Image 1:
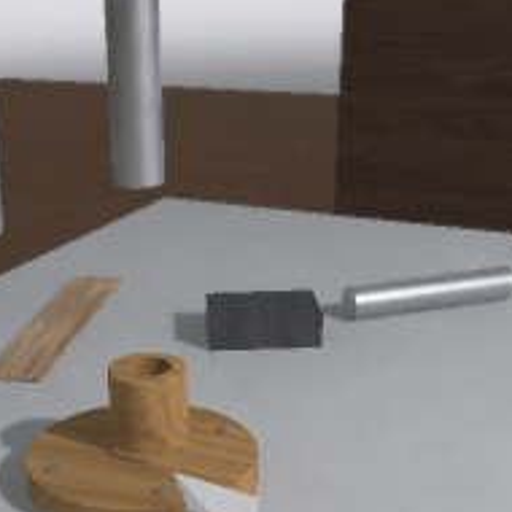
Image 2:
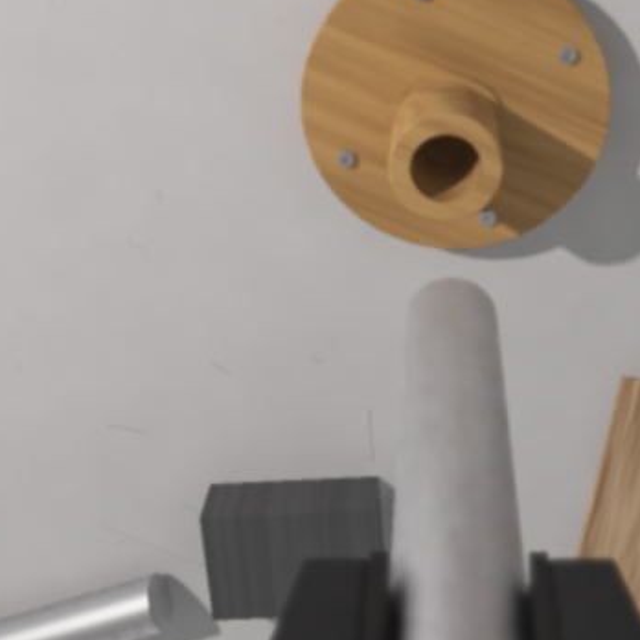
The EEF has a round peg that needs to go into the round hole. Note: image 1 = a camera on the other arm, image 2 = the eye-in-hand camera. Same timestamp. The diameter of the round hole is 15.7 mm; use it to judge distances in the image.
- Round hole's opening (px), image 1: x=147, y=366
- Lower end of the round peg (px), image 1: x=139, y=181
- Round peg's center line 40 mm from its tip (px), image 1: x=132, y=33
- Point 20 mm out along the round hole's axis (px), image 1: x=144, y=305
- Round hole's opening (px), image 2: x=445, y=168
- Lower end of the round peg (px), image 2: x=451, y=319
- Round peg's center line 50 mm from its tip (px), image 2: x=456, y=531
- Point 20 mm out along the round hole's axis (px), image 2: x=446, y=205
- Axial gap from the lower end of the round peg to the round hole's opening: 56 mm
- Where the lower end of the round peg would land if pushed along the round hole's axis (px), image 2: x=448, y=189
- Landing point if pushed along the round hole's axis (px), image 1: x=146, y=360

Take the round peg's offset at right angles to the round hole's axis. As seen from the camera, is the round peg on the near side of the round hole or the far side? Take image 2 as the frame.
far

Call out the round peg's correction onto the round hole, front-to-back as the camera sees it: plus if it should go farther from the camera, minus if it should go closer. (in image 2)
-5 mm
